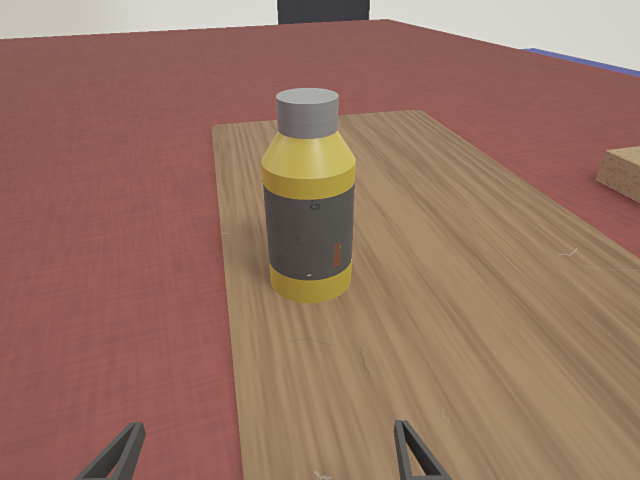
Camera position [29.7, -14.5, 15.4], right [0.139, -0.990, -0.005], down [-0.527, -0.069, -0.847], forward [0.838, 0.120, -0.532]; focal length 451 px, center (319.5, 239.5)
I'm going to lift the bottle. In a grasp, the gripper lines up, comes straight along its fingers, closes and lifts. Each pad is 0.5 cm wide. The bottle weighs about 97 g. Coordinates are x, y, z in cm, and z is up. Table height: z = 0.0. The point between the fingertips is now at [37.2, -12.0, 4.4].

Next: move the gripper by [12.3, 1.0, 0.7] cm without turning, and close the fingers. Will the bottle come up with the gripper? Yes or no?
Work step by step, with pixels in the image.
Open fingertips: [237, 200] and [375, 199]
Their height above the table: 5.1 cm
Way in: clear.
The fingers overlap it by 1.9 cm from their tips.
Width at the pads: 4.3 cm
Once gripped, the pads press on it about 10° from head-on.
Weight: about 97 g
Center of mass: [309, 208]
The pads can hold that.
Answer: Yes

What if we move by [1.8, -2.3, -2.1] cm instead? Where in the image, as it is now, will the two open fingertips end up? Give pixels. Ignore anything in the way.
[249, 428] and [459, 426]

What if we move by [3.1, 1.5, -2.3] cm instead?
[159, 387] and [348, 386]
